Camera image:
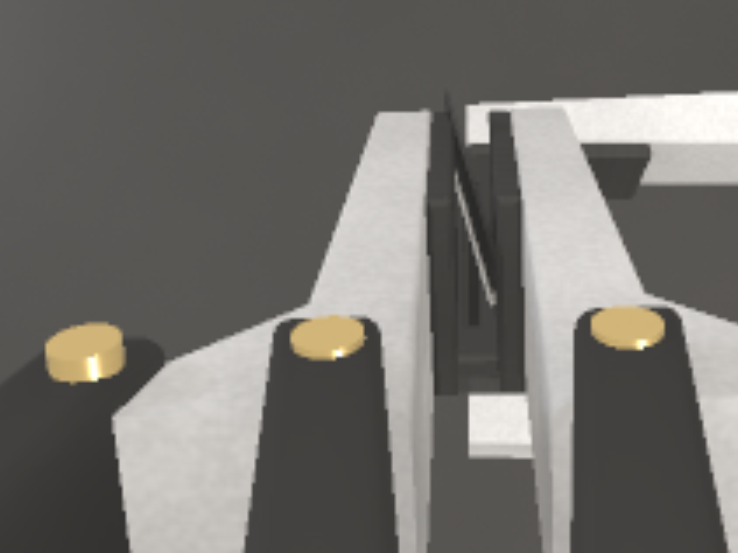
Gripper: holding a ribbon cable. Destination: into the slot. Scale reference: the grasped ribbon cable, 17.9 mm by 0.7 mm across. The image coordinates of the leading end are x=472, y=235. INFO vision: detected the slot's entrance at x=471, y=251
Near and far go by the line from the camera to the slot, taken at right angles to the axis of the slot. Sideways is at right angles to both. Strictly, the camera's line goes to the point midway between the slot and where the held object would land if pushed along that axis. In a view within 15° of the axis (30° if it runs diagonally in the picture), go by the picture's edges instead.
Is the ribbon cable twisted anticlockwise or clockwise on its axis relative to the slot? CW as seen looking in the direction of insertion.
Anticlockwise
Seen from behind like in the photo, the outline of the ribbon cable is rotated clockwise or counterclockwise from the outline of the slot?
counterclockwise
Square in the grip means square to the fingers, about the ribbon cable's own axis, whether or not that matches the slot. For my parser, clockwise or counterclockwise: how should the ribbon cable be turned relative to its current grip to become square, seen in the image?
clockwise
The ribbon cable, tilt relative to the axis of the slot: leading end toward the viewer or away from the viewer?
Away
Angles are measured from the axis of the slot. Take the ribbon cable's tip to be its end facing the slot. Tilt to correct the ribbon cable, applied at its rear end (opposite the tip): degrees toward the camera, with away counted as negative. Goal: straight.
-6°
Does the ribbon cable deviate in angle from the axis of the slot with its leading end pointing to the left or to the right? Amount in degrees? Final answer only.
Left, 4°
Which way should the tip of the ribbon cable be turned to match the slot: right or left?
Right
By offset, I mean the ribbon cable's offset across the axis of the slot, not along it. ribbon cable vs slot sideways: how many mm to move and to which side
0.9 mm, left
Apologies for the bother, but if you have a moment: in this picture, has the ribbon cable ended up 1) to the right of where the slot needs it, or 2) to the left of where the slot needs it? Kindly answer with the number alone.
1
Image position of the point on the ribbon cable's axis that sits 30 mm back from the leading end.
x=470, y=177
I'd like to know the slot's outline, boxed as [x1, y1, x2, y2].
[464, 180, 479, 324]
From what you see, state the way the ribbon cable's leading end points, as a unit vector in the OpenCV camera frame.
[0.01, 0.32, 0.95]
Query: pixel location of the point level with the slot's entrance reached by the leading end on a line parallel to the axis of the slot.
x=476, y=245
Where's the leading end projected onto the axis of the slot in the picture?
x=467, y=242
